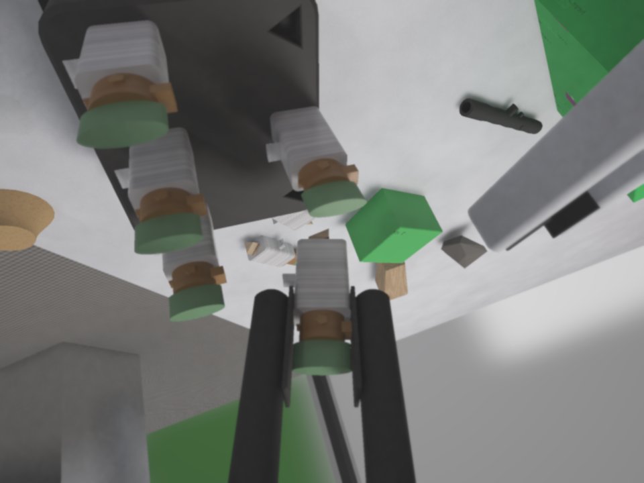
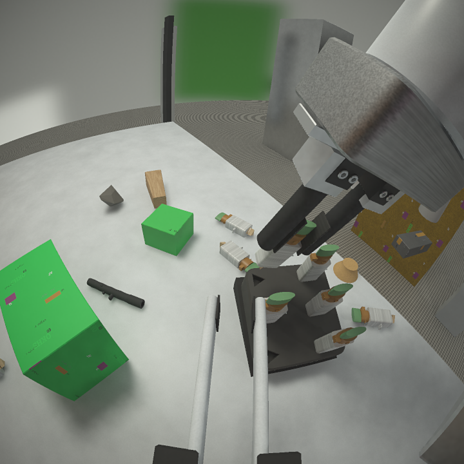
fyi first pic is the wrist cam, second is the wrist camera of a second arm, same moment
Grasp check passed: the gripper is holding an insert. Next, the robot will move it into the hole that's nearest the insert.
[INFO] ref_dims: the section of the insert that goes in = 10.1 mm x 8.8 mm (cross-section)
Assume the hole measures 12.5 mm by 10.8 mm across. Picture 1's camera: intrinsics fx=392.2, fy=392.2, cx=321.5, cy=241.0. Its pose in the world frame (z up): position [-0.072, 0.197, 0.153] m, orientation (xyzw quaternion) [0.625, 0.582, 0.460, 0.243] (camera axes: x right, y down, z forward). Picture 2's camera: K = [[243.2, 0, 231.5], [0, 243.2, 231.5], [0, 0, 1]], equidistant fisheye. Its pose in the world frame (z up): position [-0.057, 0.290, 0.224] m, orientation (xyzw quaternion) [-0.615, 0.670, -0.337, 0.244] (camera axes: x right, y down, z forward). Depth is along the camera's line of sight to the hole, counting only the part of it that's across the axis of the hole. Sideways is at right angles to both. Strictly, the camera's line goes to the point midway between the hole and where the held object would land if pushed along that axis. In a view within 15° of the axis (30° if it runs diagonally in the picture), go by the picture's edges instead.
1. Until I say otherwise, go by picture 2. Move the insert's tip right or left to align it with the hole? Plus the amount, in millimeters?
Right, 3 mm
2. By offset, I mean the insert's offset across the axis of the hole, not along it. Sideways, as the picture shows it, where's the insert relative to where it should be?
Too far left
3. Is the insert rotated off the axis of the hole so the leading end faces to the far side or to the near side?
Near side
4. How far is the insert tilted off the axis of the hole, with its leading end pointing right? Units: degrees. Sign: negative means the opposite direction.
-15
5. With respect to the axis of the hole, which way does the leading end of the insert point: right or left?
Left
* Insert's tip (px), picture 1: (321, 236)
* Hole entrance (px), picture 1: (299, 193)
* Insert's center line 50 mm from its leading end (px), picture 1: (321, 343)
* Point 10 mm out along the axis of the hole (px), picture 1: (305, 207)
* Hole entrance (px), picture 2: (257, 279)
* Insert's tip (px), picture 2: (261, 264)
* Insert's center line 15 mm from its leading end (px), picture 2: (271, 255)
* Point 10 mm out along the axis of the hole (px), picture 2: (259, 275)
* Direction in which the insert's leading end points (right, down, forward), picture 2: [-0.41, 0.55, 0.72]
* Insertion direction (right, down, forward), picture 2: [-0.12, 0.57, 0.81]
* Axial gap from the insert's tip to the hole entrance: 28 mm
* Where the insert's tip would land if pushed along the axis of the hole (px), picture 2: (254, 278)
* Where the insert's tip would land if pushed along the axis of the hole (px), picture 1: (303, 195)
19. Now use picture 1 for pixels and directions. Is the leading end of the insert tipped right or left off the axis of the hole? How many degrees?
Right, 17 deg
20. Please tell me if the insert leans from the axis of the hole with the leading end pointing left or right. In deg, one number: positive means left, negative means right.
-17
